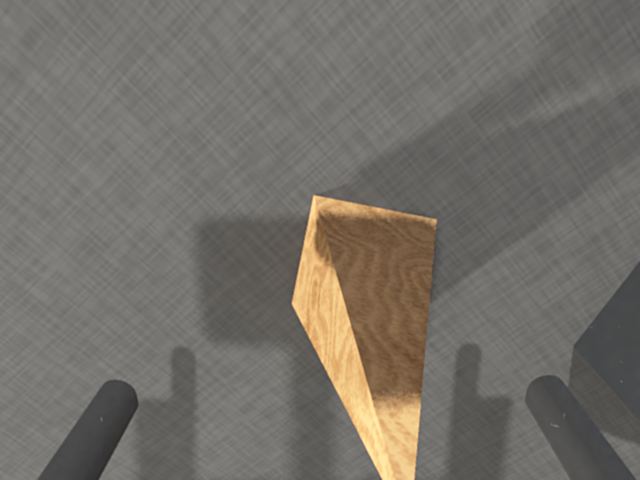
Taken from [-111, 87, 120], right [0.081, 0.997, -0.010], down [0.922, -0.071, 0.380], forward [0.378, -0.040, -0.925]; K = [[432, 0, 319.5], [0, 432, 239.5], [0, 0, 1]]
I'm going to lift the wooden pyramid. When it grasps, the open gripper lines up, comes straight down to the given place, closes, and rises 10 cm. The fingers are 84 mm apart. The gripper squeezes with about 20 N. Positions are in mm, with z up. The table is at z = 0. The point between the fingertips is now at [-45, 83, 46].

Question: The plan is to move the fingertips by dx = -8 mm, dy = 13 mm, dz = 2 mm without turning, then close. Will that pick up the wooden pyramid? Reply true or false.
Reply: true

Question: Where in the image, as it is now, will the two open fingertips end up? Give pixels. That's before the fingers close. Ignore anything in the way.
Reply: [184, 373] and [598, 368]

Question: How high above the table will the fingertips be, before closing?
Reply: 49 mm

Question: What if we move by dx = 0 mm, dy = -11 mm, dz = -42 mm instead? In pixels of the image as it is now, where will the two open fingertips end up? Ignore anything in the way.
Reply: [156, 301] and [428, 297]

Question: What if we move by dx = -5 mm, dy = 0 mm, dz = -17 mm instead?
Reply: [160, 333] and [497, 328]

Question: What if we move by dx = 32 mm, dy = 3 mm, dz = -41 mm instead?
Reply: [219, 384] and [473, 381]

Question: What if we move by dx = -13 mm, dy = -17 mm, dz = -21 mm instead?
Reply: [91, 303] and [425, 298]
